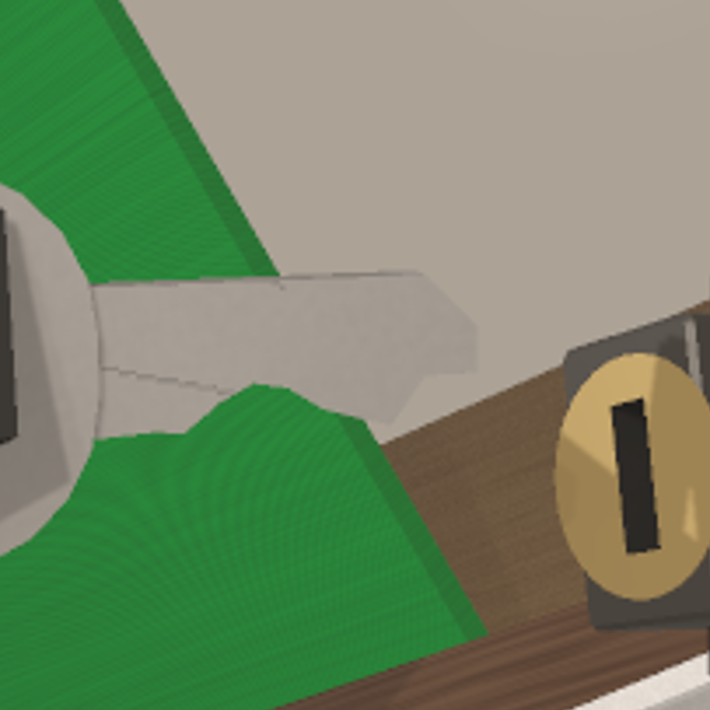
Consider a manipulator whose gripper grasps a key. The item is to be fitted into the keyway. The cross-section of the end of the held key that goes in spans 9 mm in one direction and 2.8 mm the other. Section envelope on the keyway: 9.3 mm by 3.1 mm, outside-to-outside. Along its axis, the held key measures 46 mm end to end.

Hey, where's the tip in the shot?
x=469, y=346
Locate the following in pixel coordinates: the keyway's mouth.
x=635, y=476
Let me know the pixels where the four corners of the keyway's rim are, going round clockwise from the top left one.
x=610, y=406, x=644, y=396, x=661, y=549, x=626, y=555
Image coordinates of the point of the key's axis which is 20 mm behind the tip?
x=130, y=360
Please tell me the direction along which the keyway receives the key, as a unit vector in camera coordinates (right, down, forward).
[0.93, 0.01, 0.36]
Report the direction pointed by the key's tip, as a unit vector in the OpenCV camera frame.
[1.00, -0.04, 0.04]
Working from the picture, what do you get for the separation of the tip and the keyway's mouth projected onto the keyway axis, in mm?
12 mm
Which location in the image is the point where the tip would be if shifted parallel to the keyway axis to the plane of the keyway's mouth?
x=636, y=352
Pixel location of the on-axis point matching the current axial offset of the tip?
x=468, y=475
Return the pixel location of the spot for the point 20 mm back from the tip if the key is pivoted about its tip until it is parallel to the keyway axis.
x=167, y=337
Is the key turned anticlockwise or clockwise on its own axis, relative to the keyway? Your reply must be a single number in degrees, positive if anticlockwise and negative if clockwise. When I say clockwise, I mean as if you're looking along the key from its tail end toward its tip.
-19
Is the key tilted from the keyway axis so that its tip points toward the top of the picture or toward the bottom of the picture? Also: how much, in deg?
Up, 3 deg
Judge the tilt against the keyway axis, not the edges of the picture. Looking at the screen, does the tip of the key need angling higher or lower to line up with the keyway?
Lower
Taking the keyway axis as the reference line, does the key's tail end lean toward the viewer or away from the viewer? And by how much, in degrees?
Away, 19 deg
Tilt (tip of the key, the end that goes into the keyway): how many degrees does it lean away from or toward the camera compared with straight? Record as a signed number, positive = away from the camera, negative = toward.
-19°
